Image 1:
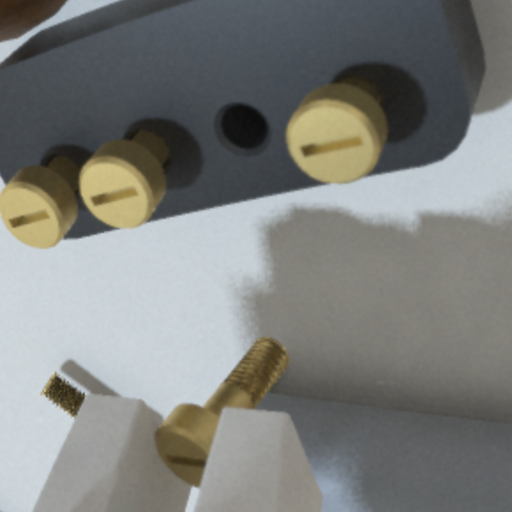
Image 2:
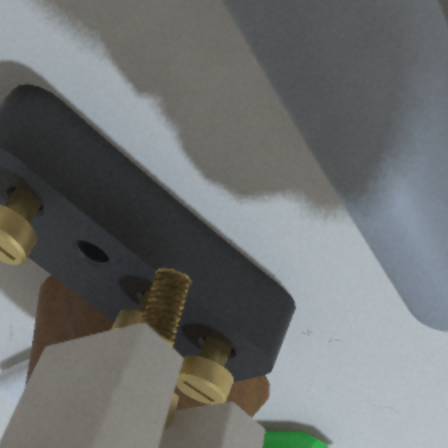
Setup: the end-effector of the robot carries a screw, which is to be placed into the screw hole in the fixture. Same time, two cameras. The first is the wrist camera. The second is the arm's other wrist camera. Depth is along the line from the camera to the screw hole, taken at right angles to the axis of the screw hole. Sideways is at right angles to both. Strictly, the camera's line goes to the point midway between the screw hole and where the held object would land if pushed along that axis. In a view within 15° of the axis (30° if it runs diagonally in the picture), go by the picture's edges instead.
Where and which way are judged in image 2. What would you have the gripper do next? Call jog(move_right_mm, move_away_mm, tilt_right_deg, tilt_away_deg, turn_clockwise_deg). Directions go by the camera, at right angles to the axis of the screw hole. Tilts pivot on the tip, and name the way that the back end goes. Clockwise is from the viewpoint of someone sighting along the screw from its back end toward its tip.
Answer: jog(-14.3, 27.4, -10, -10, 0)
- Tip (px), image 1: (273,352)
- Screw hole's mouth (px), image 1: (242,129)
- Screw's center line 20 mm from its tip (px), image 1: (199,446)
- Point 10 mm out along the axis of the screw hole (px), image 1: (215,170)
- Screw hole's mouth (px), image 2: (91,254)
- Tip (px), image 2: (173,275)
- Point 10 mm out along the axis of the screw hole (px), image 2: (68,298)
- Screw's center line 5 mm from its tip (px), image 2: (165,305)
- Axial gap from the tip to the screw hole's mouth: 9.5 mm
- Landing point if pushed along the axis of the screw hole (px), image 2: (197,228)
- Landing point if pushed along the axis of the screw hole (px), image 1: (290,309)
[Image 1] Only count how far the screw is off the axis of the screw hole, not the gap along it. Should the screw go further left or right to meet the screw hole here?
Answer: left
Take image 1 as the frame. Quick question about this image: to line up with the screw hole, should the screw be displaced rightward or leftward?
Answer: It should be displaced leftward.
